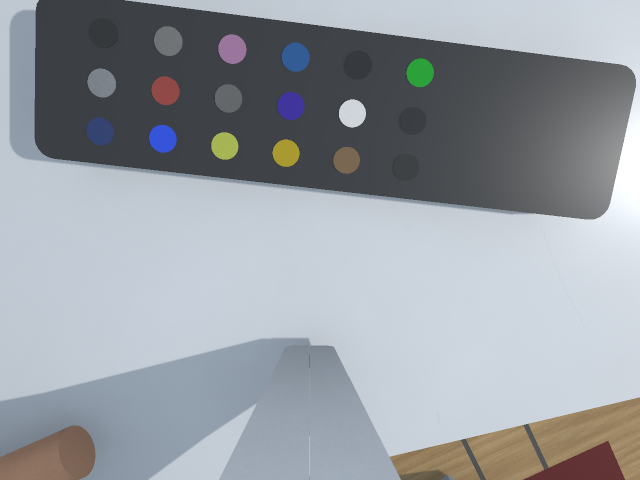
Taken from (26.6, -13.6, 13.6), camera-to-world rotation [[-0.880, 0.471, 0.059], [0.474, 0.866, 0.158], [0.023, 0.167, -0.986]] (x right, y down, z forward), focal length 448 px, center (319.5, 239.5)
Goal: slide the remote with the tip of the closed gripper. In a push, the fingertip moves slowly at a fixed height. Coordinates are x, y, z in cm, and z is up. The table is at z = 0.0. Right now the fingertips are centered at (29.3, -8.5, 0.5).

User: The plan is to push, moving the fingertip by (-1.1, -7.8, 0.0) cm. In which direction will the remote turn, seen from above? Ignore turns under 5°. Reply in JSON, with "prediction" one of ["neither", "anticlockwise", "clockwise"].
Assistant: {"prediction": "clockwise"}

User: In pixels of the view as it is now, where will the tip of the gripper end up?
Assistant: (209, 106)
